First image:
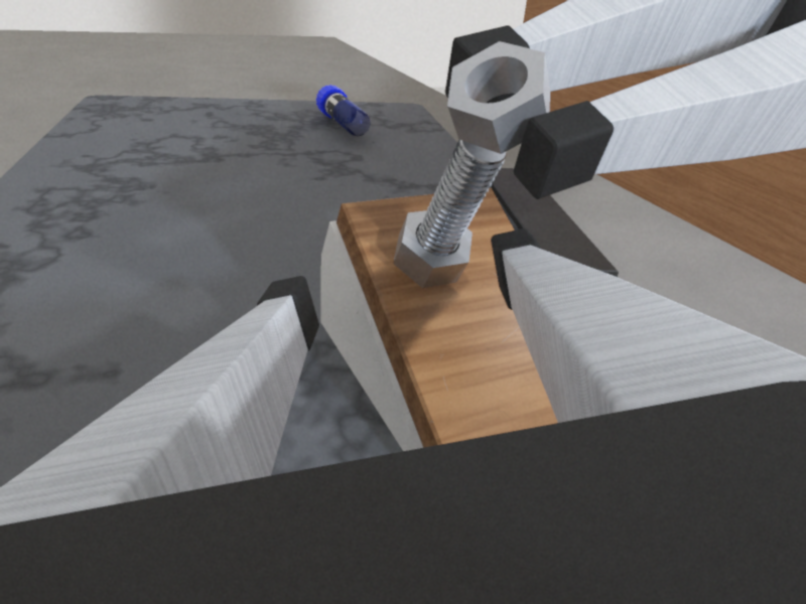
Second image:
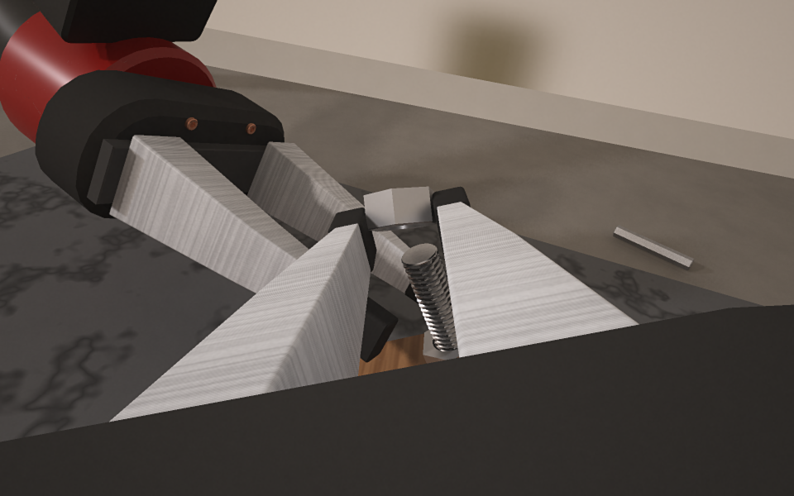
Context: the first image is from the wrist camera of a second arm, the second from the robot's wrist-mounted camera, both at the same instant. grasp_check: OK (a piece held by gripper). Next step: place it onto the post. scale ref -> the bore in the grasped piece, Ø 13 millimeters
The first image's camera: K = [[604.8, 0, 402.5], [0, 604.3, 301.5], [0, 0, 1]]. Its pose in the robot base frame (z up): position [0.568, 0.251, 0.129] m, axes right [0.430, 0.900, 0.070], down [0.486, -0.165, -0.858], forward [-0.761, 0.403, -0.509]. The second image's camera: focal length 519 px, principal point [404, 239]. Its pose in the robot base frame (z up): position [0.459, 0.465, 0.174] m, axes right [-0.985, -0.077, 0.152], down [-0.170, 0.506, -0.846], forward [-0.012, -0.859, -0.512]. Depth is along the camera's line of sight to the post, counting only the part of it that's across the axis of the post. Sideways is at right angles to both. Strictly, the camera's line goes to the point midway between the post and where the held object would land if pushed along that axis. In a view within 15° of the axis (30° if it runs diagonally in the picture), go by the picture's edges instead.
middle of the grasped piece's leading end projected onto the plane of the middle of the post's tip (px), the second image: [413, 254]

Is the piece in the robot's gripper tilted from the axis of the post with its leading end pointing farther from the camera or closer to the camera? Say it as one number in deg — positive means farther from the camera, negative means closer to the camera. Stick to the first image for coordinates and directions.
18
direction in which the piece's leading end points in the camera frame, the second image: [0.11, 0.99, -0.05]
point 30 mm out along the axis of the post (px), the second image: [385, 165]
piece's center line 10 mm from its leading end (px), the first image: [496, 80]
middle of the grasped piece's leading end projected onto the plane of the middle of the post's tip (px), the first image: [487, 149]

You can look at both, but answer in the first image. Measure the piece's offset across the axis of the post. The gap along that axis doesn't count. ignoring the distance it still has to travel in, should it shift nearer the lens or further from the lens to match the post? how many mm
further from the lens, 1.1 mm

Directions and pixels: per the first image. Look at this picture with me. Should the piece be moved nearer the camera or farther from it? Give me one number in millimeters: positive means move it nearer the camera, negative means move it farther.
-1.1 mm
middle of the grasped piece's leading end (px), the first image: [504, 115]
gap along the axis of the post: 10.1 mm
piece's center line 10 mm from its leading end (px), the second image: [399, 193]
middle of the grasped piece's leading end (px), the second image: [403, 227]

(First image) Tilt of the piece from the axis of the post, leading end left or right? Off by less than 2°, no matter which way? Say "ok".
right

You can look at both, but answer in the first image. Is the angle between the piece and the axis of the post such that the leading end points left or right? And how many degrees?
29° right
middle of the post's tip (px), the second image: [418, 253]
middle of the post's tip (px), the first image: [484, 144]
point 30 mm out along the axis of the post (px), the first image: [542, 28]

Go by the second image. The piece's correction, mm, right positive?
1.5 mm

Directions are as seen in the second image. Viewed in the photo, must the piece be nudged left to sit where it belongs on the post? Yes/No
No

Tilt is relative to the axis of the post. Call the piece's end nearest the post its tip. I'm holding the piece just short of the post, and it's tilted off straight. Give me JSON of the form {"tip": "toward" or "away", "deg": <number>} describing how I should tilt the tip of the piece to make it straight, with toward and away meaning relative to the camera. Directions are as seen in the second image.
{"tip": "away", "deg": 30}
